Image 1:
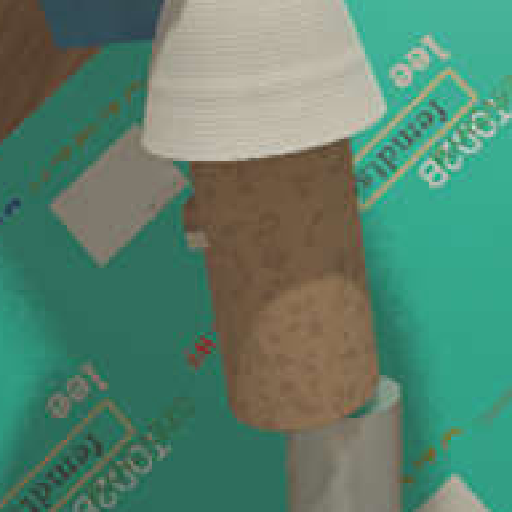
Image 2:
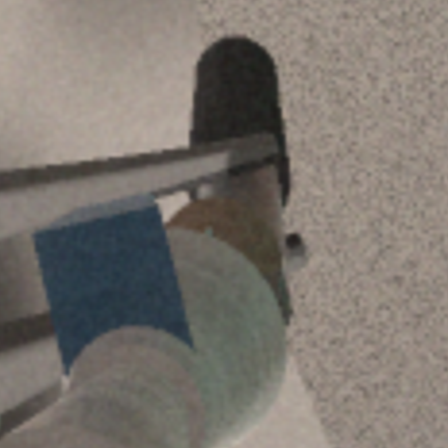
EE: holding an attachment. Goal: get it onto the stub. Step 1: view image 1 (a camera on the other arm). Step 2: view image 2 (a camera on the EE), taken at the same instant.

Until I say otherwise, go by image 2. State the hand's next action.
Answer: Swing the attachment's tail end 8.7° to the right and 3.5° further from the camera, pivoting on its leading end. Move the attachment 3.2 mm to the right and 3.6 mm further from the camera. Then guide it straight on.
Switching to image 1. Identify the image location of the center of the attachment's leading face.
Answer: (305, 388)
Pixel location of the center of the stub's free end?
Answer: (343, 393)
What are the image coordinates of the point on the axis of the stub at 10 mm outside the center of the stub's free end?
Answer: (342, 312)
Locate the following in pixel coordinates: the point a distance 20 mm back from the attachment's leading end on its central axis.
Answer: (282, 230)
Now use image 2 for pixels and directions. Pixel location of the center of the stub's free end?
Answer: (241, 282)
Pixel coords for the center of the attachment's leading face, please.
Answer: (218, 260)
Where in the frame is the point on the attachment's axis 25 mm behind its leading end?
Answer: (186, 320)
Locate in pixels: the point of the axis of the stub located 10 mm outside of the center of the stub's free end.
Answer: (242, 309)
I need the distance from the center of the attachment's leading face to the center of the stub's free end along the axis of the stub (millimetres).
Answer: 1.5
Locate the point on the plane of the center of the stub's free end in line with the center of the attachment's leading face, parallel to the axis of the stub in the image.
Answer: (218, 256)
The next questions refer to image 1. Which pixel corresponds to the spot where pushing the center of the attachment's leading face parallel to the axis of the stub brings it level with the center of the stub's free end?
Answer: (305, 401)
